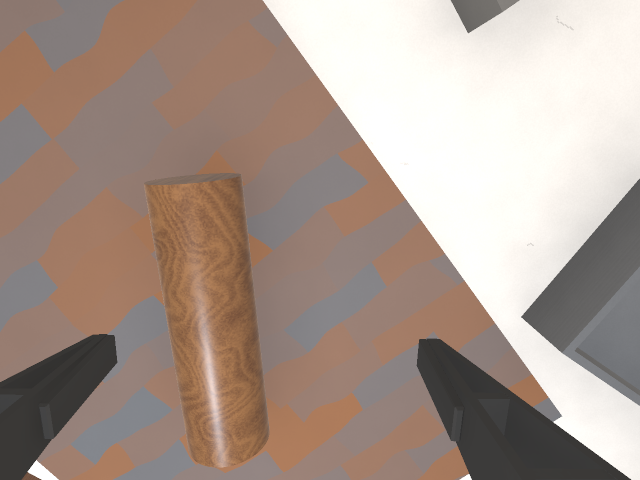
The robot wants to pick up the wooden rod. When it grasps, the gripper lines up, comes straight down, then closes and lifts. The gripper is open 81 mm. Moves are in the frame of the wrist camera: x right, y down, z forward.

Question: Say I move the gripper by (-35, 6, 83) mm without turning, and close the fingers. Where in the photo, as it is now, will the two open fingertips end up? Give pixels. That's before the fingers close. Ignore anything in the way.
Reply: (127, 316) and (301, 318)

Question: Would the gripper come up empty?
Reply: No.
